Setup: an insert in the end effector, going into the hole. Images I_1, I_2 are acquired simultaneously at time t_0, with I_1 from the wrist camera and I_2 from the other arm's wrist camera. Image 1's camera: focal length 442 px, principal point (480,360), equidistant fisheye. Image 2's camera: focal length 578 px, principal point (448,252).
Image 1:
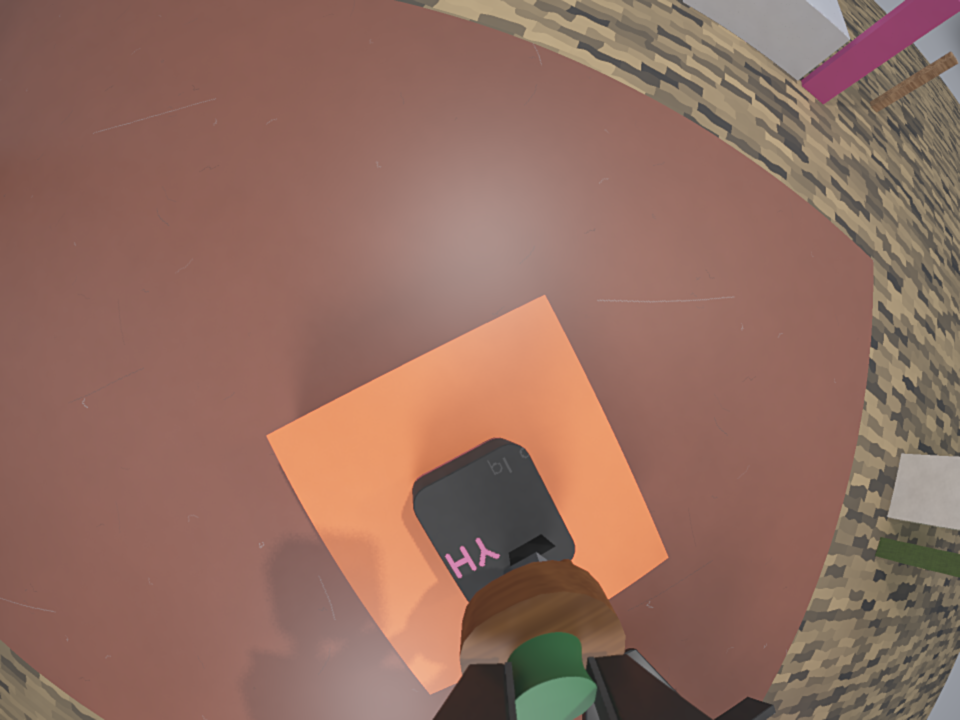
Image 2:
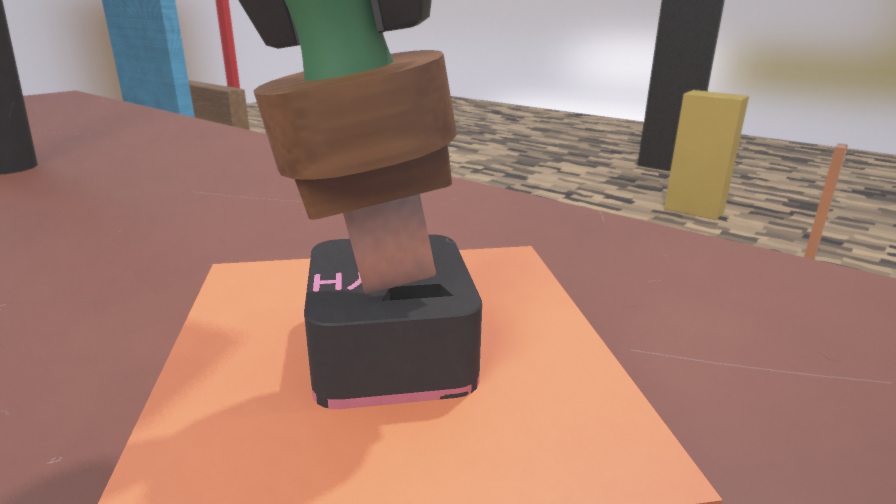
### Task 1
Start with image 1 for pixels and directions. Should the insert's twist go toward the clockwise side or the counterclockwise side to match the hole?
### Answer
clockwise

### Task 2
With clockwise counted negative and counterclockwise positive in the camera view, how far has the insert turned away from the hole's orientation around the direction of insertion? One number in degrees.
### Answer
+5°

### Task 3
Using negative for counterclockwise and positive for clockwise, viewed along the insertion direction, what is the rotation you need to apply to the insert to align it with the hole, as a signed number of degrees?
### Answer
+5°

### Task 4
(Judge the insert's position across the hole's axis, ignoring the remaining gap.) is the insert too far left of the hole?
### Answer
yes

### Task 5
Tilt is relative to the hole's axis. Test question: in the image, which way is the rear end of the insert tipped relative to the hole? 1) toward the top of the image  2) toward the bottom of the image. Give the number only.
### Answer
2

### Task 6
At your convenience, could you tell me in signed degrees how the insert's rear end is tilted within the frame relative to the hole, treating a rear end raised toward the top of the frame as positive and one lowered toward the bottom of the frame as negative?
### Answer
-5°

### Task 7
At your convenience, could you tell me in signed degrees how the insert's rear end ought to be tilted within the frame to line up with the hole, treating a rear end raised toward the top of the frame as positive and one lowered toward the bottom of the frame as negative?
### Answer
+5°

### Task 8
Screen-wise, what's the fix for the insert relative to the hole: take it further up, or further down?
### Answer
Take it further up on the screen.

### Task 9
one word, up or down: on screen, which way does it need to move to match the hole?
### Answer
up

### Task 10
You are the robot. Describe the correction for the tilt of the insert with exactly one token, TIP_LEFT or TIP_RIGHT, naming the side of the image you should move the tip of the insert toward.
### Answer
TIP_LEFT
